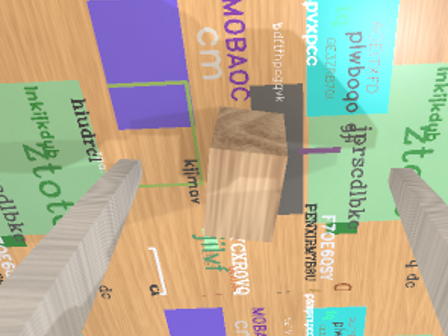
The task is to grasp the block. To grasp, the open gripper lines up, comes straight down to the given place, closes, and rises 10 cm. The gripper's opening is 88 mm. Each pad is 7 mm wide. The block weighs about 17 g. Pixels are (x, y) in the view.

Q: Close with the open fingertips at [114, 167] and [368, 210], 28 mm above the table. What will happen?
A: It's held firmly, and lifts cleanly.
